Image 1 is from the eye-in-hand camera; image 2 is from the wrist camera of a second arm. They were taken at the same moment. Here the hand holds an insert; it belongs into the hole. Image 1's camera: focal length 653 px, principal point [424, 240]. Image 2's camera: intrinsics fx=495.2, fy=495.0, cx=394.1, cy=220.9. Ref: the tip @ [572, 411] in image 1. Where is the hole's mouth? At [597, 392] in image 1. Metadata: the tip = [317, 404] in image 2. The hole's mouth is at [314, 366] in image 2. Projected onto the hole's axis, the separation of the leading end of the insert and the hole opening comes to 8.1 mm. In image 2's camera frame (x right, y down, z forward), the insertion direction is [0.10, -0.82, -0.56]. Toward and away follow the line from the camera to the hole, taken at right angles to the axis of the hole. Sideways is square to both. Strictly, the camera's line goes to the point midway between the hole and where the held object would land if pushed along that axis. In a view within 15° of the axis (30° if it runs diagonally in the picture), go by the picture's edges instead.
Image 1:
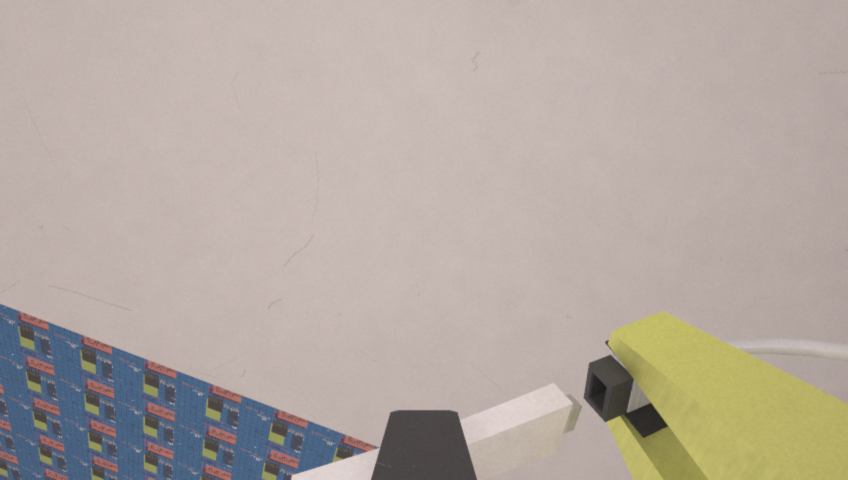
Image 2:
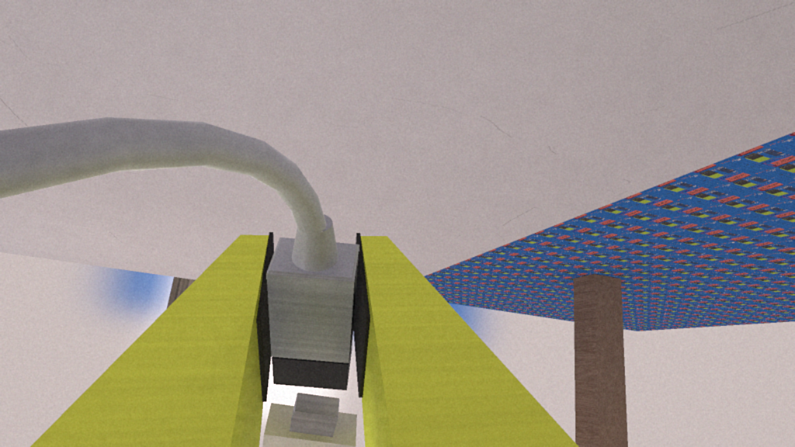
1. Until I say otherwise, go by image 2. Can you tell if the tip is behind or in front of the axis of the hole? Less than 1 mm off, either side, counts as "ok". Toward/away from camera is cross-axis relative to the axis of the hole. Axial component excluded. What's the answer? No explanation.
In front
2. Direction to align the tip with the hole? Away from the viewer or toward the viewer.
Away
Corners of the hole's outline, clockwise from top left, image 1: [593, 373], [605, 387], [601, 411], [589, 398]
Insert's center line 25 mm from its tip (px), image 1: [484, 445]
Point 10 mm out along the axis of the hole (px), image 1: [562, 407]
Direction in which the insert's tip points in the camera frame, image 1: [0.86, -0.17, 0.47]
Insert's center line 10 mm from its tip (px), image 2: [308, 439]
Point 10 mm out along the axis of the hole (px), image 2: [314, 402]
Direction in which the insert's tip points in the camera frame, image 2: [0.24, -0.84, -0.48]
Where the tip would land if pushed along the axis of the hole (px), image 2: [318, 374]
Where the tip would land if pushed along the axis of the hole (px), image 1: [600, 399]
